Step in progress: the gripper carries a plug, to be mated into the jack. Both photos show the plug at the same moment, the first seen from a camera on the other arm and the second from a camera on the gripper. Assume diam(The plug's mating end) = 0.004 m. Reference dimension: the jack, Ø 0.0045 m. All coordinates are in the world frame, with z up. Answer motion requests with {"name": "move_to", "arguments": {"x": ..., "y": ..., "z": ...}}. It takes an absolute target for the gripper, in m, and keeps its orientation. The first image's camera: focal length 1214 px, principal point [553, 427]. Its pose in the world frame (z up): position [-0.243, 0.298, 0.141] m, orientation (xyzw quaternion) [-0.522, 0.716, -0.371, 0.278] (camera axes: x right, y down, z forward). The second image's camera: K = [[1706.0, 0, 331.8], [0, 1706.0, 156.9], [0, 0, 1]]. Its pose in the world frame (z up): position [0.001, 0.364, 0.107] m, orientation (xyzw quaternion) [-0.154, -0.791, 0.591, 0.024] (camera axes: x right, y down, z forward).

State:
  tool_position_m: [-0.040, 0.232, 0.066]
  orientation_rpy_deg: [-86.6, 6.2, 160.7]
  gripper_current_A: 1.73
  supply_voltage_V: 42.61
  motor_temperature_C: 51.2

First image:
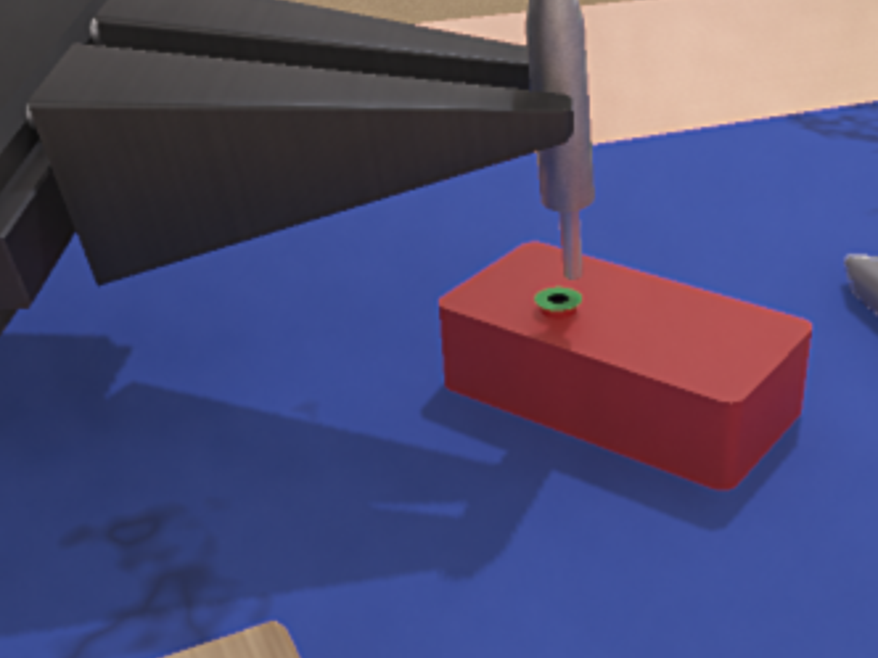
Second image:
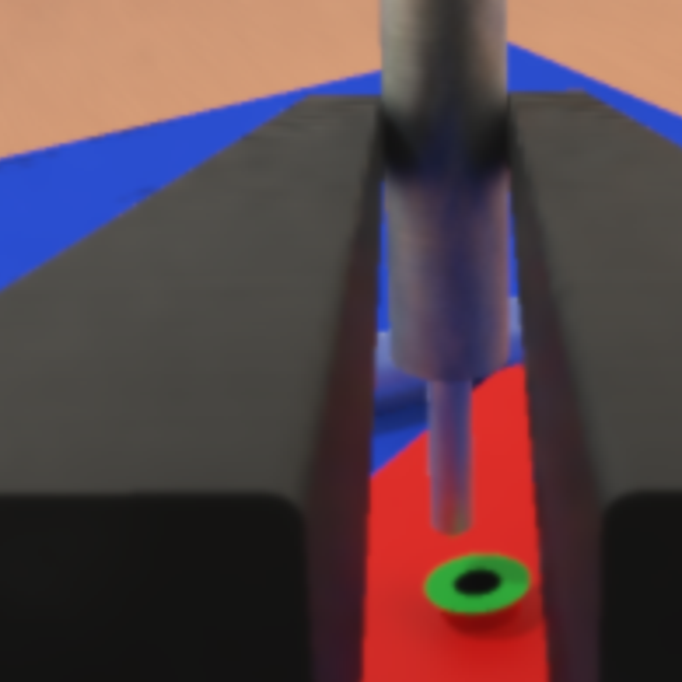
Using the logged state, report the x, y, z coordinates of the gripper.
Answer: [-0.040, 0.232, 0.066]
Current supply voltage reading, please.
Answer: 42.61 V
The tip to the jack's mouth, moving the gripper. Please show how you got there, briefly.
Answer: Now at [-0.040, 0.232, 0.066]
Move by [-0.001, 0.003, -0.004]
x: -0.040 - 0.001 = -0.041
y: 0.232 + 0.003 = 0.235
z: 0.066 - 0.004 = 0.062
Answer: {"name": "move_to", "arguments": {"x": -0.041, "y": 0.235, "z": 0.062}}
